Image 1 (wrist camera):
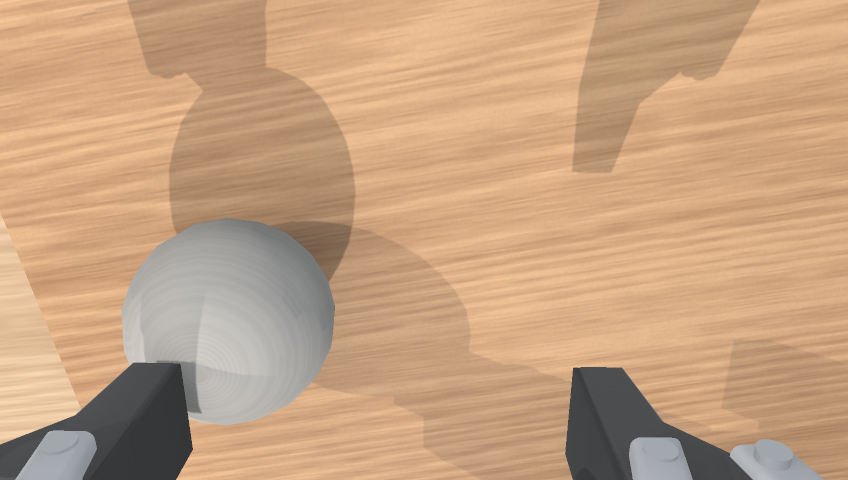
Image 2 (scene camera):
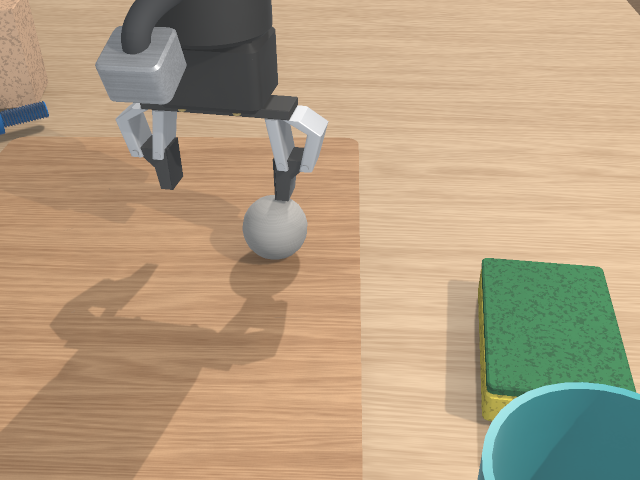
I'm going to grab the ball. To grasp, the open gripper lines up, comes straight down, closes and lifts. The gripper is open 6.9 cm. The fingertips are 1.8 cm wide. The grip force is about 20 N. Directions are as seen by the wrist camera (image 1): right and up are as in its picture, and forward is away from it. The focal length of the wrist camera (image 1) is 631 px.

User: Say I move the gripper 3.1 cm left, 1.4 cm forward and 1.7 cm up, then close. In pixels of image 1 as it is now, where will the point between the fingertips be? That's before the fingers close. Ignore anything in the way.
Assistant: (229, 305)

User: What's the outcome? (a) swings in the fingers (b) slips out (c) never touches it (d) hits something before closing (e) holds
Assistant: e

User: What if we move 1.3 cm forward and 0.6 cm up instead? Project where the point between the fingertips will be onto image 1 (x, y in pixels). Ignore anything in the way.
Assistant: (381, 360)

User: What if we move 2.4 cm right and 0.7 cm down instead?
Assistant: (512, 446)
